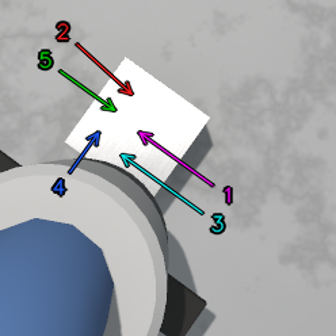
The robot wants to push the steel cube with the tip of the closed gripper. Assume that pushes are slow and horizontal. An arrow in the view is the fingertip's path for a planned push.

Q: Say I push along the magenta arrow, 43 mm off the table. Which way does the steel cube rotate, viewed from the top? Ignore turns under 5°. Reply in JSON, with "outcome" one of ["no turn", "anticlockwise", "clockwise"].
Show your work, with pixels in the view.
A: The push goes from (212, 185) to (139, 132).
In the view, it goes mostly left.
The center of mass is at (140, 130).
The push's line passes through the center of mass.
Pushing left, through the center of mass, slides it with almost no turn.
Answer: {"outcome": "no turn"}
